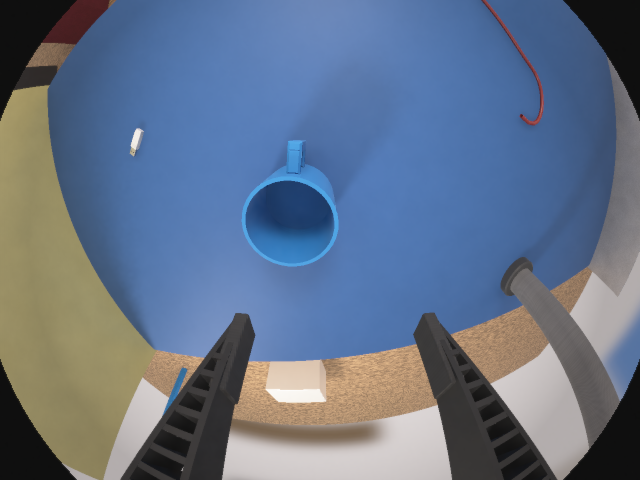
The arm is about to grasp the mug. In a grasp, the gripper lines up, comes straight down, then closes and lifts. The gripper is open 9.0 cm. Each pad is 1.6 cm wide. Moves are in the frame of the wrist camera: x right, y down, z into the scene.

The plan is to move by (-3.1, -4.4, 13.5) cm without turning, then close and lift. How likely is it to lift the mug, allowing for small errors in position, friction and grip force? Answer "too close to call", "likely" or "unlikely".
unlikely

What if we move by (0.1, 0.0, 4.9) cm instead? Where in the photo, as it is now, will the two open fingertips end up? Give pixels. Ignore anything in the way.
(273, 300) and (391, 301)

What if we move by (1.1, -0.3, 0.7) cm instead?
(274, 316) and (428, 313)

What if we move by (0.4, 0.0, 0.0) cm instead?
(259, 325) and (423, 323)

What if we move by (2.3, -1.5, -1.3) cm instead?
(291, 309) and (466, 301)

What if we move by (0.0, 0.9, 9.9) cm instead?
(283, 295) and (374, 296)

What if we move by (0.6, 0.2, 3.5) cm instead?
(276, 309) and (404, 308)

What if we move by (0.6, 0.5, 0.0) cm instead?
(264, 334) and (425, 331)

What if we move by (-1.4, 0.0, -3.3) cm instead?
(199, 349) and (419, 356)
